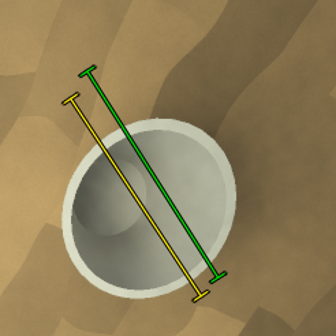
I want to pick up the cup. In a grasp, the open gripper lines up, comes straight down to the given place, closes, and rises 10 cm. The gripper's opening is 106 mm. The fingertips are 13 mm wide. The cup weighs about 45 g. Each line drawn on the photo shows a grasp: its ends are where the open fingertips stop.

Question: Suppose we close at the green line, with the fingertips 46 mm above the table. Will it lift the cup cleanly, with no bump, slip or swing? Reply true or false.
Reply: true
